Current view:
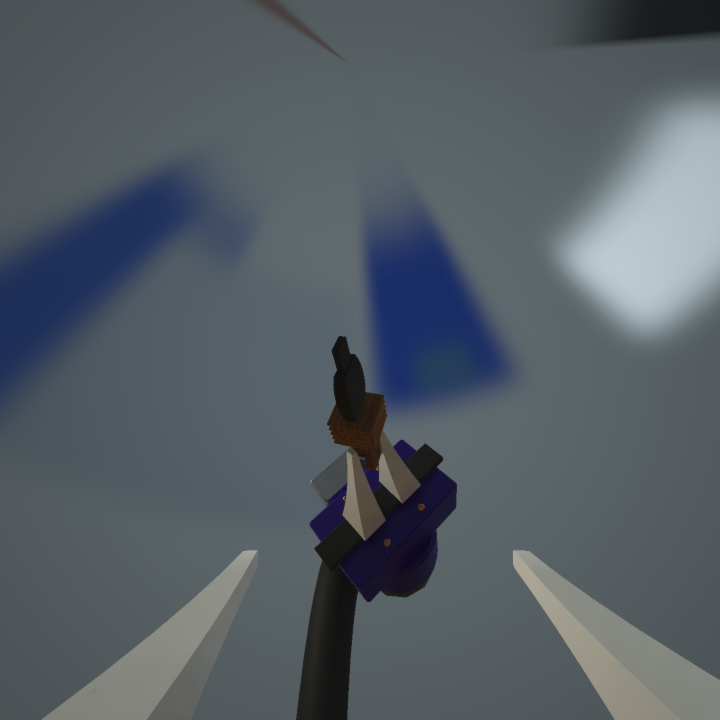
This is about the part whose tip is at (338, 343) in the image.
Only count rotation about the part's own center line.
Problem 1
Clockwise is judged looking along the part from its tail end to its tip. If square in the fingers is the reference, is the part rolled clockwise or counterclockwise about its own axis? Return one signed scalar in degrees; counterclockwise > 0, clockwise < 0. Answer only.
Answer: -31
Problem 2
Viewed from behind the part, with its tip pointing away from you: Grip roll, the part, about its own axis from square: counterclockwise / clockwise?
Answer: Clockwise
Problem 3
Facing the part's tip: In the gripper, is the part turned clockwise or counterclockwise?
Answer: Counterclockwise
